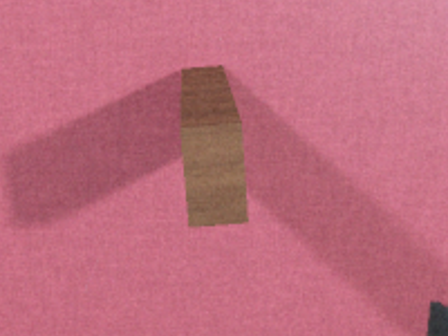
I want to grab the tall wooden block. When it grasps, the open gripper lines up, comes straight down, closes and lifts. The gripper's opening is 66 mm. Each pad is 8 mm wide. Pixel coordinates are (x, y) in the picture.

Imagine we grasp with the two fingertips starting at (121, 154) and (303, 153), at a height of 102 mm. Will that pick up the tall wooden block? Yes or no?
Yes
